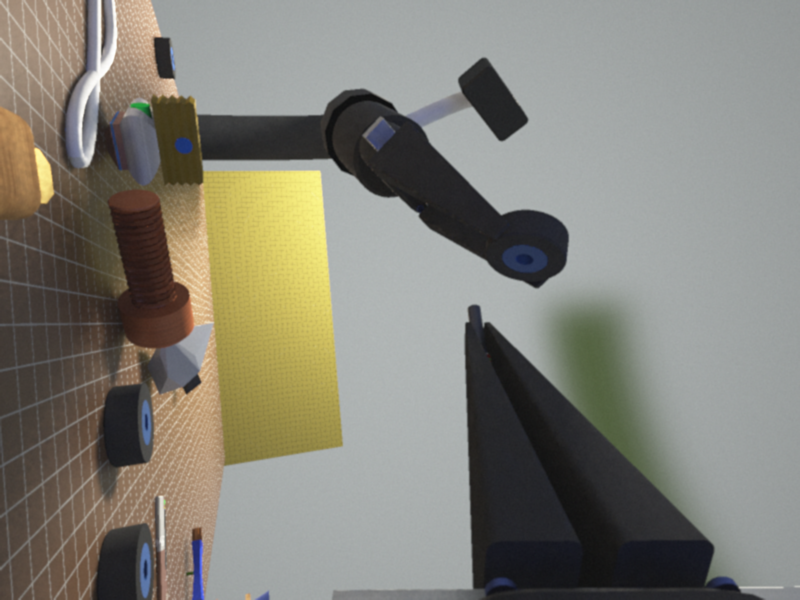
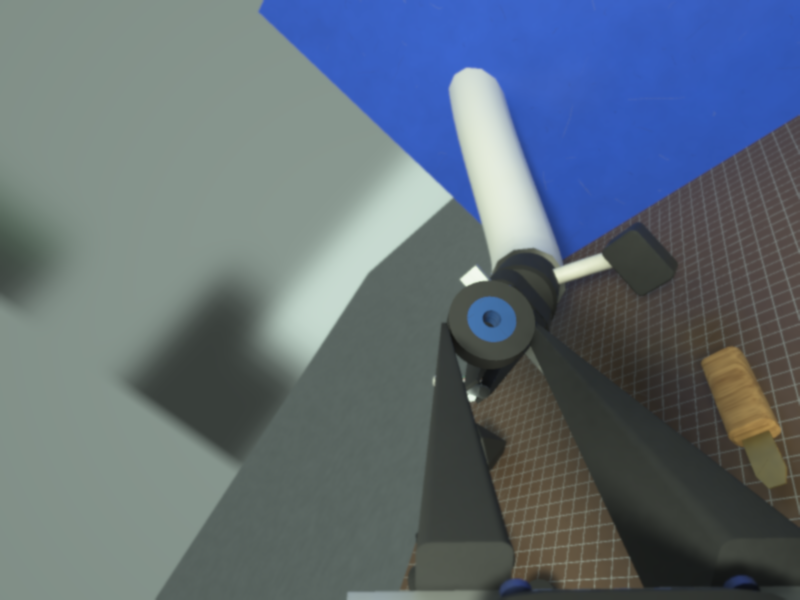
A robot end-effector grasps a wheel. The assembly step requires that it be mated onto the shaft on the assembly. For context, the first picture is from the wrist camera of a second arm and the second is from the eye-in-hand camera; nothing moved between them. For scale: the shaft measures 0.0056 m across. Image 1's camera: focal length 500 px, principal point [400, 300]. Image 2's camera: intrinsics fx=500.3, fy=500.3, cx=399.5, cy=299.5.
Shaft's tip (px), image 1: [473, 307]
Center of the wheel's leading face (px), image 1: [524, 259]
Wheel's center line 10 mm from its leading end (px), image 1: [527, 240]
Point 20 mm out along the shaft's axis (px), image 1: [469, 272]
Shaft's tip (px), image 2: [484, 392]
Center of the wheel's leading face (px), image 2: [486, 330]
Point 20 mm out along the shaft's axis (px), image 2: [496, 395]
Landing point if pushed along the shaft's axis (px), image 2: [479, 332]
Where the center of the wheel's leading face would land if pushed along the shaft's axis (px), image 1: [529, 282]
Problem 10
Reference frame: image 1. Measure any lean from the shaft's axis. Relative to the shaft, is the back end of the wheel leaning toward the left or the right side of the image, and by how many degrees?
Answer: Toward the right side, 16.7 degrees
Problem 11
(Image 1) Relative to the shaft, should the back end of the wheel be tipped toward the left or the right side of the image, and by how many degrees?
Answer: Toward the left side, 16.7 degrees
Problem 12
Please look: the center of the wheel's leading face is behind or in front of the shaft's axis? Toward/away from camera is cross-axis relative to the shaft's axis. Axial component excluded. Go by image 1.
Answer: In front
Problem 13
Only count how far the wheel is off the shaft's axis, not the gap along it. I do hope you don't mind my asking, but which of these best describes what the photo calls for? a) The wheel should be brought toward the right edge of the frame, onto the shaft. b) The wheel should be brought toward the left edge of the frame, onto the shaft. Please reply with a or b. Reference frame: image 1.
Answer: b
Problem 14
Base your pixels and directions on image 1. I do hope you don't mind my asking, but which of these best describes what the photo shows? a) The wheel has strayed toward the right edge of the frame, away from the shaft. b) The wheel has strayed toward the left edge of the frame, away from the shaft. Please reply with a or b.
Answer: a
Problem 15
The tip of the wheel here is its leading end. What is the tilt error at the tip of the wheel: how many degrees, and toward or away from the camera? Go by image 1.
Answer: 5.0° away from the camera
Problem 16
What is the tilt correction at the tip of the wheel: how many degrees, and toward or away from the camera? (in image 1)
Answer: 5.0° toward the camera
